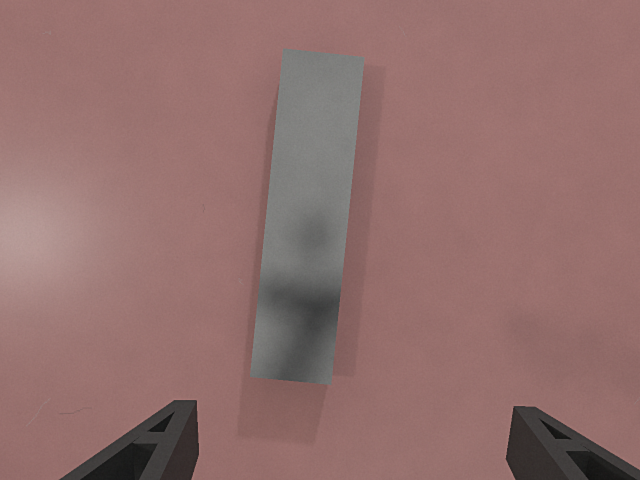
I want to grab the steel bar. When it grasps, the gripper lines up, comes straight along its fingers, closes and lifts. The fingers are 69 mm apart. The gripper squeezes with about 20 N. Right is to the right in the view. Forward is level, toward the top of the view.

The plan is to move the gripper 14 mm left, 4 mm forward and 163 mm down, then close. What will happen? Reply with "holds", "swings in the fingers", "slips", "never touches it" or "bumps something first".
swings in the fingers

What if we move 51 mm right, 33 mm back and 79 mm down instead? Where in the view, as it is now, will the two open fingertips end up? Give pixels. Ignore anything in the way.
(379, 432) and (557, 435)

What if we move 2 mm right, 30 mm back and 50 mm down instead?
(239, 461) and (452, 465)

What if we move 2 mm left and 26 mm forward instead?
(189, 310) and (501, 316)
